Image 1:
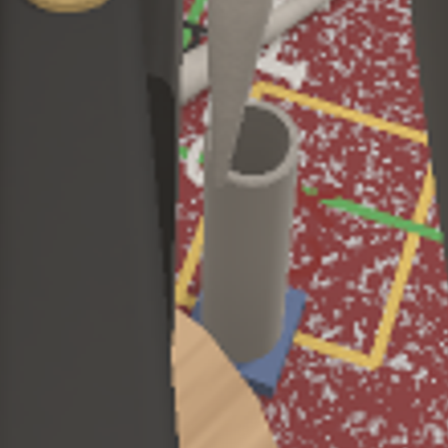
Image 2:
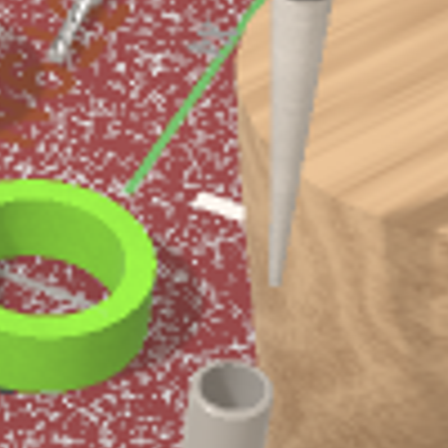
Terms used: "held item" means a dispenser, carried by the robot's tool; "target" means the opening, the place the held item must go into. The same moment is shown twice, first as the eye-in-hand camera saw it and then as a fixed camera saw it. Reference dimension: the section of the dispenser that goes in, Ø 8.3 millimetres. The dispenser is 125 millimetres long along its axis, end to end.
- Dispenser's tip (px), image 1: (217, 181)
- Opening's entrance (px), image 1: (252, 140)
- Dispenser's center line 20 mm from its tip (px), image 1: (228, 96)
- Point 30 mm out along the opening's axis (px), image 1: (259, 13)
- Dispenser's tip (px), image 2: (275, 283)
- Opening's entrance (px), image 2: (232, 387)
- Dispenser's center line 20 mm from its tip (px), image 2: (285, 176)
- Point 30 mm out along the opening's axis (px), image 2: (256, 229)
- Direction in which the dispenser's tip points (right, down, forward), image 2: [-0.04, 0.69, 0.73]
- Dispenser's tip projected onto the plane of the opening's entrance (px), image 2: (266, 338)
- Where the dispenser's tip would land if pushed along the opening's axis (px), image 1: (216, 222)

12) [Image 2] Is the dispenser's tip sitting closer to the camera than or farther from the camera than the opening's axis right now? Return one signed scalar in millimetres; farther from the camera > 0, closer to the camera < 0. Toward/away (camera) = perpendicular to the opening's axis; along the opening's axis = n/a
+11.0

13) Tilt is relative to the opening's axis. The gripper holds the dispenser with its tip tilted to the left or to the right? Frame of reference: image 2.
The tip is tilted to the right.

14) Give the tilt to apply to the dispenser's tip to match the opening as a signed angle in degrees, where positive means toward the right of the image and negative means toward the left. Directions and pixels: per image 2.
-3°

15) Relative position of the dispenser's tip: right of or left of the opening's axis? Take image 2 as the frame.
Right

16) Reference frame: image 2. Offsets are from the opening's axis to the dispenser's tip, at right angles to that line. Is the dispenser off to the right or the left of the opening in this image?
The right

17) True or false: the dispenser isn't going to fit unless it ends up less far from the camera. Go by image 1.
False

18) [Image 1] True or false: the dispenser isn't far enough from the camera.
True

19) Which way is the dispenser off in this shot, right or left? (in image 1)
It's off to the left.

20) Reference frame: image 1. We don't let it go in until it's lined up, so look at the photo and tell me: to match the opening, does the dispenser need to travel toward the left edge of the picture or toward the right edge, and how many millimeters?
Toward the right edge, 3.9 mm

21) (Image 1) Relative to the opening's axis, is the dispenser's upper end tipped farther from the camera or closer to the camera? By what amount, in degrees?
0°
